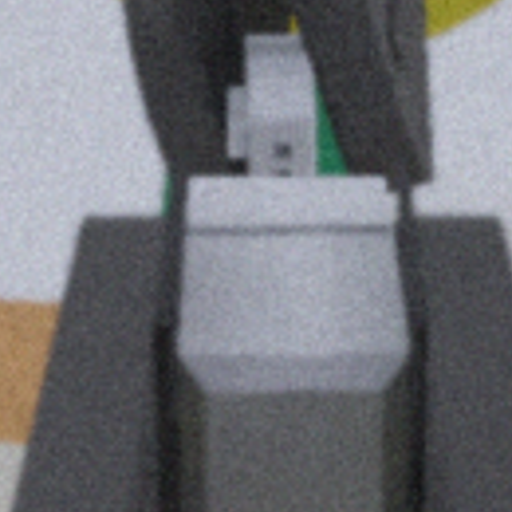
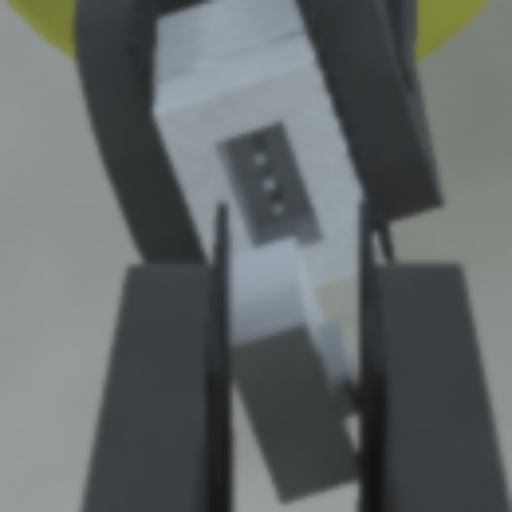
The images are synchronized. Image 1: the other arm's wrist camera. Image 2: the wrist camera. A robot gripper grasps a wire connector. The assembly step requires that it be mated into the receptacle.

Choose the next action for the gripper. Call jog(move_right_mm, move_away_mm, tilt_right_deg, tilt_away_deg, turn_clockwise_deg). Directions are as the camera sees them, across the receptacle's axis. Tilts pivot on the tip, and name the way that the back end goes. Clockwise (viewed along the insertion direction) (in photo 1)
jog(0.0, -0.2, 0, 0, 0)
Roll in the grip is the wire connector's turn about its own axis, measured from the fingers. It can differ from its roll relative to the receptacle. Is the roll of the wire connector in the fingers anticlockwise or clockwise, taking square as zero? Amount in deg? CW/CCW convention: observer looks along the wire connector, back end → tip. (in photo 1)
Anticlockwise, 18°
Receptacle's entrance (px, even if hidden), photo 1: (287, 299)
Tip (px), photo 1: (282, 178)
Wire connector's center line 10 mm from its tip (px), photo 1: (280, 124)
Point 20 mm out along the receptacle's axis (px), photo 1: (282, 171)
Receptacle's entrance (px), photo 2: (270, 192)
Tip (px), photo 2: (282, 307)
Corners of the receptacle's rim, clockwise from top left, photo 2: (214, 143), (282, 120), (324, 240), (258, 261)
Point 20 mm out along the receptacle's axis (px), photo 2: (281, 309)
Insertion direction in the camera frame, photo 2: [-0.03, -0.38, 0.92]
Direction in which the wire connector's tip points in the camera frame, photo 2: [-0.03, -0.38, 0.92]
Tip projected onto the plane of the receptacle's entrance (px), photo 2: (271, 194)
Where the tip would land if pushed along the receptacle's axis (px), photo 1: (287, 302)
